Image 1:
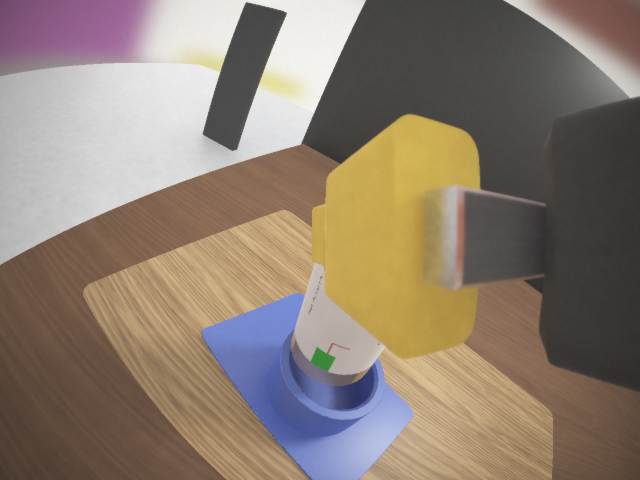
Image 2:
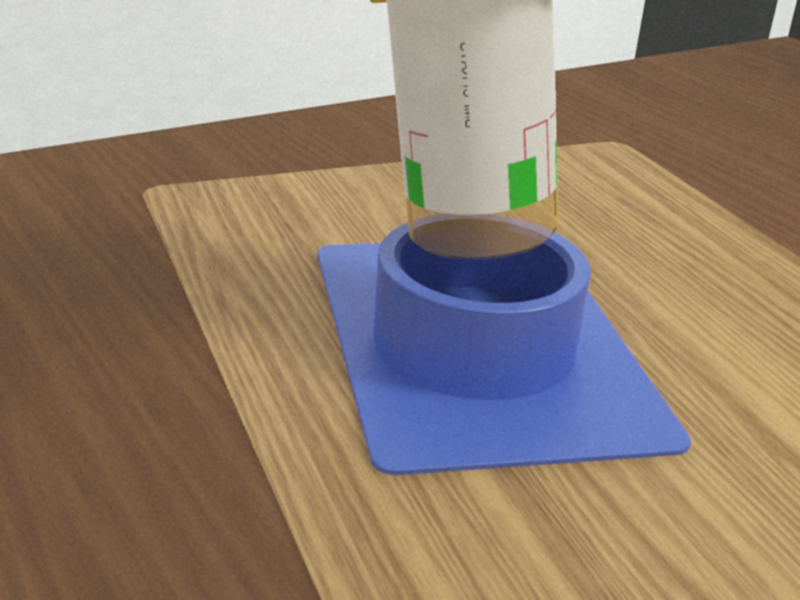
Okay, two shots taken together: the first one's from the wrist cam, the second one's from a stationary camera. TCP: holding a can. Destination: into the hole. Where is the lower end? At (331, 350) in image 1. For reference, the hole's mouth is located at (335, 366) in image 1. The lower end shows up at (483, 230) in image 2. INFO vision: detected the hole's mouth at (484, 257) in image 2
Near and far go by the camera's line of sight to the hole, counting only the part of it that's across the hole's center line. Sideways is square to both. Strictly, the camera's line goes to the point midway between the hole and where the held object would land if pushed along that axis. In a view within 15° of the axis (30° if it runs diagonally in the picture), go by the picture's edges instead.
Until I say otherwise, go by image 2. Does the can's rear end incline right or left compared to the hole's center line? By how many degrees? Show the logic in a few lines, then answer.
Lower end at (483, 230)
50 mm back along its center line: (475, 94)
If it were straight, that would be at (498, 96)
The difference has a component of 23.9 px left
At about 2.97 px/mm, that's 23.9 / 2.97 = 8.0 mm
Its rear end leans asin(8.0 / 50) = 9° that way, so its lower end points right
So: left, 9°
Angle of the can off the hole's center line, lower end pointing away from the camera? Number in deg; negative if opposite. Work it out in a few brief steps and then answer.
If it were straight, the can would be seen about 64° from end-on
It's seen about 67° from end-on
Its rear end leans 67 - 64 = 3° away from the camera, so its lower end points toward the camera
So: -3
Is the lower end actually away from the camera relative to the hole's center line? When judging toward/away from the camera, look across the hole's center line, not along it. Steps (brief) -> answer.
Image 2: lower end at (483, 230), hole at (484, 257)
Image 1: lower end at (331, 350), hole at (335, 366)
Let g be the gap along the axis, d the offset away from image 2's camera, and s the offset to the right in image 2
s ≈ -1.4 mm
In image 2 it looks 9.6 mm out along the axis: 0.89 g + 0.46 d = 9.6
In image 1 it looks -9.2 mm across the axis (right is positive): -0.88 d + 0.47 s = -9.2
Solving: g = 5.8 mm, d = 9.7 mm
So: yes
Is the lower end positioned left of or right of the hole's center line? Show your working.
Lower end at (483, 230), hole at (484, 257)
Gap along the axis ≈ 5.9 mm
Pushed straight in, it lands at (481, 245)
Its miss has a component of 3.9 px left
Scale that way ≈ 2.8 px/mm
Offset = 3.9 / 2.8 = 1.4 mm
So: left
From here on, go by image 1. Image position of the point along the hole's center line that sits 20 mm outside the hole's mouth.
(349, 351)
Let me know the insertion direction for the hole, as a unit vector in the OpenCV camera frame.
[-0.38, 0.76, 0.53]
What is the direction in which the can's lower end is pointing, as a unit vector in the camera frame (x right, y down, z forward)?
[-0.23, 0.78, 0.59]
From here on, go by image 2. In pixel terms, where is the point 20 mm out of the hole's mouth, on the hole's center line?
(490, 206)
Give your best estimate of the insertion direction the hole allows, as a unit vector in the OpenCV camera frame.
[-0.06, 0.87, 0.49]
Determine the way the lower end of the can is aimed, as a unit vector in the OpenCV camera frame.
[0.10, 0.89, 0.44]
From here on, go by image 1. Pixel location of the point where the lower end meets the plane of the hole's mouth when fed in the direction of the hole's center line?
(327, 355)
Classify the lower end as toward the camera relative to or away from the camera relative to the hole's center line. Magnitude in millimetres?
away, 3.6 mm
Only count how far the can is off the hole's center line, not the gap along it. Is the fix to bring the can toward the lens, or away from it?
Toward the lens, 3.6 mm.
